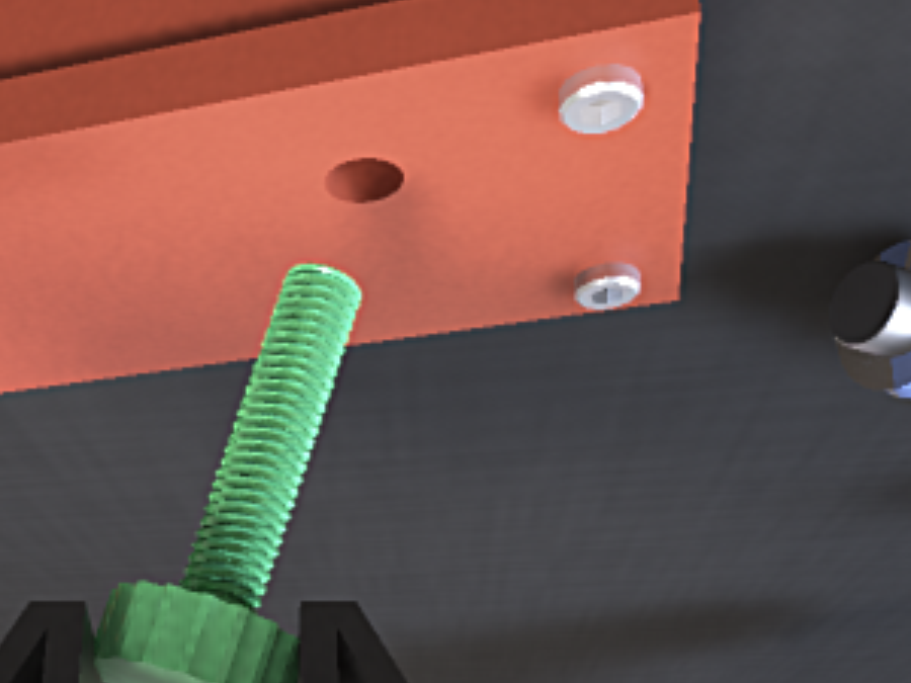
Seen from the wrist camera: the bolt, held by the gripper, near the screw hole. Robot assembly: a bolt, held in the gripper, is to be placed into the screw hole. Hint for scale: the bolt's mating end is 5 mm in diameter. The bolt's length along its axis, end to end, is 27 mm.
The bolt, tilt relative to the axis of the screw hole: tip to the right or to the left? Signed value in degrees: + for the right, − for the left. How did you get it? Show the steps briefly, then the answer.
Tip at (324, 285)
20 mm back along its center line: (224, 580)
If it were straight, that would be at (333, 600)
The difference has a component of 107.3 px to the left
At about 16.97 px/mm, that's 107.3 / 16.97 = 6.3 mm
Its rear end leans asin(6.3 / 20) = 18° that way, so its tip points to the right
Final answer: 18
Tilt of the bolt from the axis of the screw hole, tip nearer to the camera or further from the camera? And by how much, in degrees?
4° further
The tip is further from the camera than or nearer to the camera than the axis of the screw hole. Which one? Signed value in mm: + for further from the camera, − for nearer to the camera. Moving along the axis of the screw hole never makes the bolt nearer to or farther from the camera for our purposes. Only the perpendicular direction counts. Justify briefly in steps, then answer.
Tip at (324, 285), screw hole at (363, 181)
Gap along the axis ≈ 10.3 mm
Pushed straight in, it lands at (319, 132)
Its miss has a component of 51.6 px nearer to the camera
Scale that way ≈ 8.83 px/mm
Offset = 51.6 / 8.83 = 5.8 mm
Final answer: -5.8
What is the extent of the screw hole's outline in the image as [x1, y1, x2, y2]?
[324, 158, 404, 202]
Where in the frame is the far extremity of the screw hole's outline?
(364, 202)
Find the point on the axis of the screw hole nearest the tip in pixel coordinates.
(369, 325)
